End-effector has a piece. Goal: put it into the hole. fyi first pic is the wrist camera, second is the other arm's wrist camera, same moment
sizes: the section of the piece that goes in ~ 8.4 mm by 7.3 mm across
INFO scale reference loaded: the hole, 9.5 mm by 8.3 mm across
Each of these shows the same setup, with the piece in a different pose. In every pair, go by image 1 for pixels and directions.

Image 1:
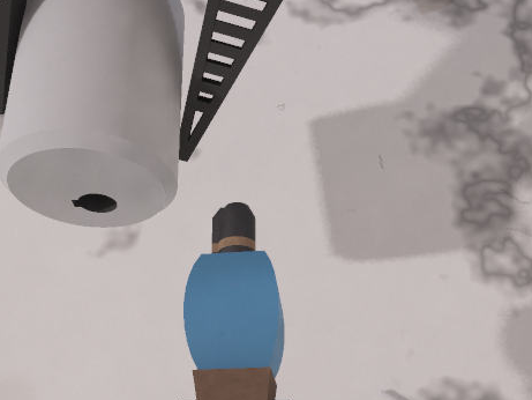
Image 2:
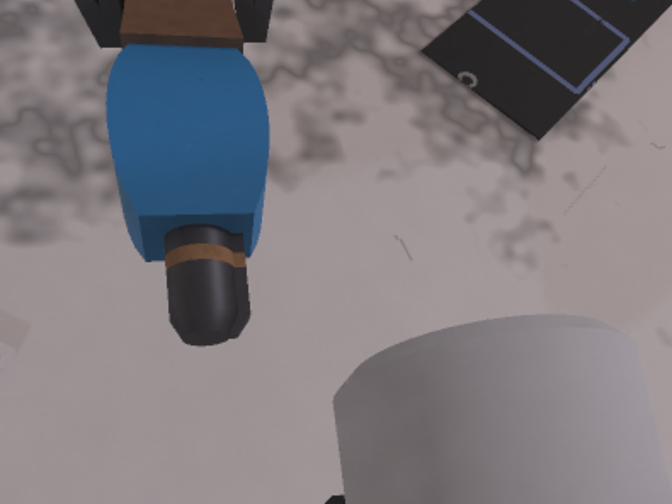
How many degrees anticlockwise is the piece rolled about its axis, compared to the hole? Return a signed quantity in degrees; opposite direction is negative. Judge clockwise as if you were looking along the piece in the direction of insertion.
8

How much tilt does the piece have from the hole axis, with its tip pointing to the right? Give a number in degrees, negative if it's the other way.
0

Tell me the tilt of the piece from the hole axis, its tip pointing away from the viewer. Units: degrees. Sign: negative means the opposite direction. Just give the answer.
-1

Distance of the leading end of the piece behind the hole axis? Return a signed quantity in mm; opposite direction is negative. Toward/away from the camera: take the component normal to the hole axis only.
-12.2

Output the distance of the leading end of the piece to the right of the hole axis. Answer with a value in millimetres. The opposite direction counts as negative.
28.5

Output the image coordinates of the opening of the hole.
(97, 203)

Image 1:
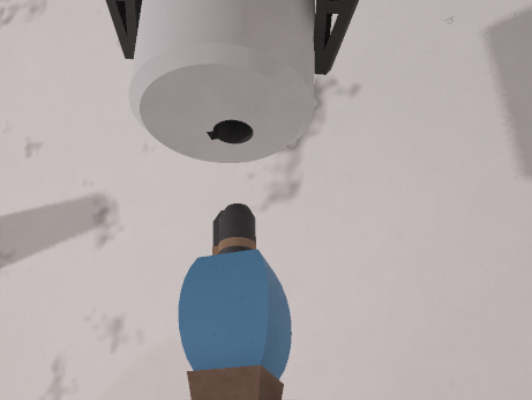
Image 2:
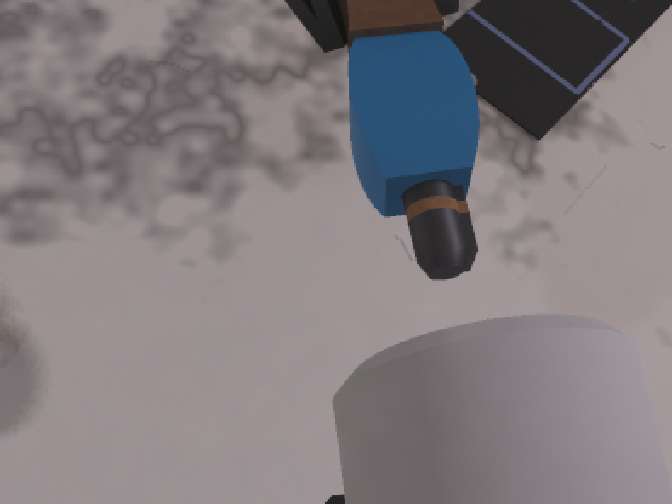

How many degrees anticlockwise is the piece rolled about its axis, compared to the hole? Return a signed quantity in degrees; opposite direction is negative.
-1

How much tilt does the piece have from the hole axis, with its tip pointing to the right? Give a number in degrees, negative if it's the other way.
-3

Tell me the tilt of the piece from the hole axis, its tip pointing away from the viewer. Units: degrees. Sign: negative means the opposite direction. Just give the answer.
1

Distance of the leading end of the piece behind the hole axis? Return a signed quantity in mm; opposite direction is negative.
4.0

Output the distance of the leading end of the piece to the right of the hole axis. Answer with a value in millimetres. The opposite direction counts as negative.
1.9

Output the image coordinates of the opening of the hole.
(233, 132)

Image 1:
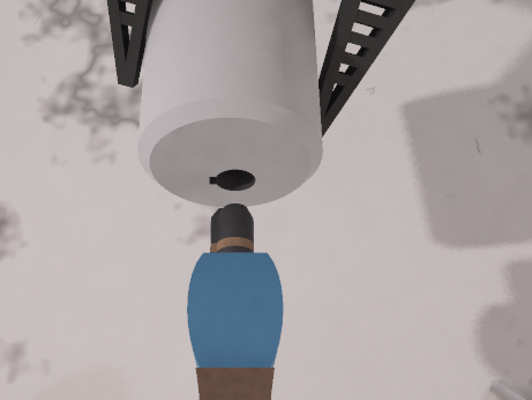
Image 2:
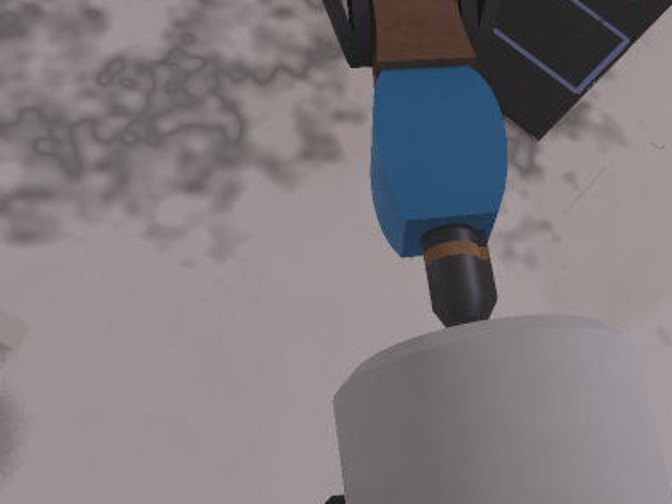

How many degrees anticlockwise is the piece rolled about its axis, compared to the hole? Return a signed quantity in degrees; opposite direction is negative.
0

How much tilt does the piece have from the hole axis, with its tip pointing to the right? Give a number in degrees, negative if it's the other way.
0

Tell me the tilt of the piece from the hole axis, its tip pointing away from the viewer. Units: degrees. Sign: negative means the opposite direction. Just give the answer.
0

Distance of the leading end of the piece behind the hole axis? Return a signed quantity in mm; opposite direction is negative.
0.0

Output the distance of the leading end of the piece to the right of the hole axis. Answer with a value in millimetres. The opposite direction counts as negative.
0.0

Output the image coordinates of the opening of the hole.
(235, 180)

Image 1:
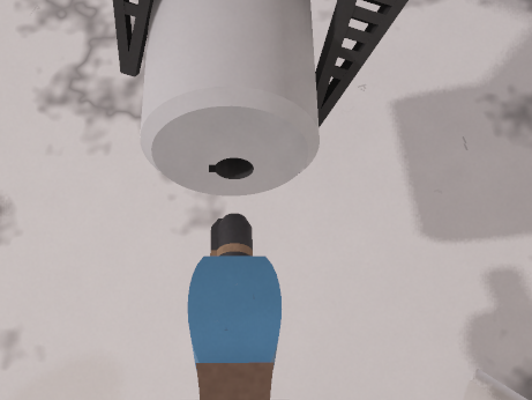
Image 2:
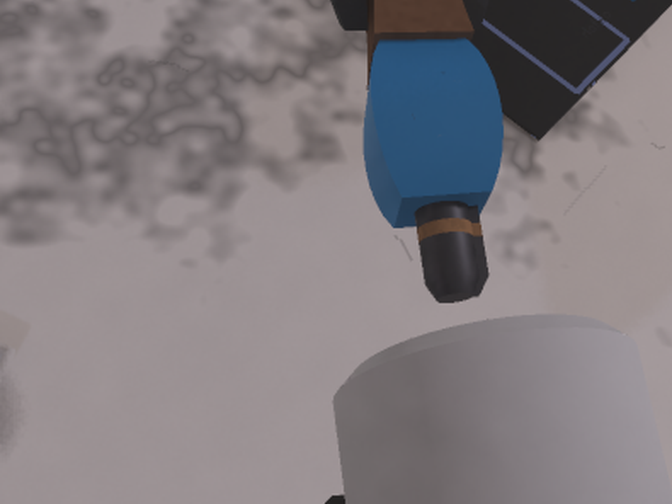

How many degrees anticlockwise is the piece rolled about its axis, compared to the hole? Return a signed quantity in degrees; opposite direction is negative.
2

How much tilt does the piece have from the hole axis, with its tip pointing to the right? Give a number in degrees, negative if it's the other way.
0

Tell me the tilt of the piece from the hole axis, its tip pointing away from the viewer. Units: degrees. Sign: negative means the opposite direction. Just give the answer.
6

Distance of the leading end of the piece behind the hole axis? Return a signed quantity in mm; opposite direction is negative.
2.2

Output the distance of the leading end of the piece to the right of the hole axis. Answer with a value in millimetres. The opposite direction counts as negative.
0.1

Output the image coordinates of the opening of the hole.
(234, 168)

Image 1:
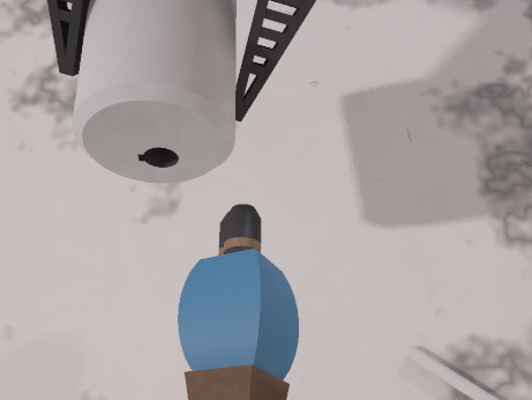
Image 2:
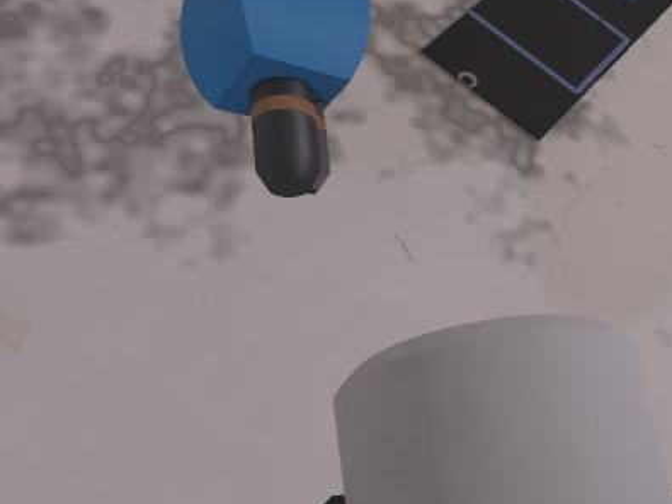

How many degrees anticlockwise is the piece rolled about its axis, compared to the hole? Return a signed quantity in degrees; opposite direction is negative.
29

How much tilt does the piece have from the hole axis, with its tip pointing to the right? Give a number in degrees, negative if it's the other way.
1

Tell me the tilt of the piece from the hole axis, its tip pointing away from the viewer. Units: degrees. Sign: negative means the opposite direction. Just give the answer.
0

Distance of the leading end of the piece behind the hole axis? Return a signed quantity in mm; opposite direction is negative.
-14.4

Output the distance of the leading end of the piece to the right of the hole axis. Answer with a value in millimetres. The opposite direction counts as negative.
18.1

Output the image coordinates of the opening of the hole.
(160, 157)

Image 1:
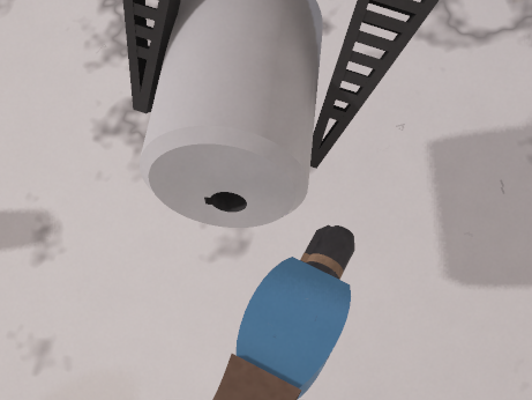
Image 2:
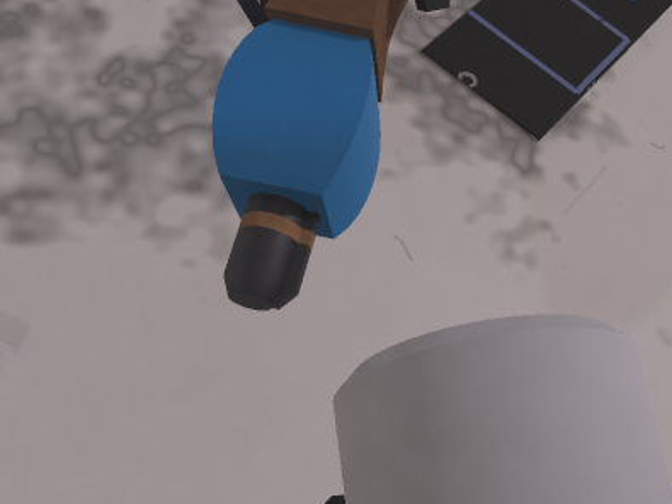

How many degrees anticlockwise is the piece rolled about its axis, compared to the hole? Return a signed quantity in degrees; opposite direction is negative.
-6

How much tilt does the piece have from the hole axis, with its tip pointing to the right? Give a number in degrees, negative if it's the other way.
21

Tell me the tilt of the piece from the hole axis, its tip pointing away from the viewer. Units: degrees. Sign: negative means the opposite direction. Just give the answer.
-1

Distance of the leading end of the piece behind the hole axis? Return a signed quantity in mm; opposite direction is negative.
-8.9

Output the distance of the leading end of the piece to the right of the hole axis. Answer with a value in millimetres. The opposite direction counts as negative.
24.5

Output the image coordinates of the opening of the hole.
(228, 202)
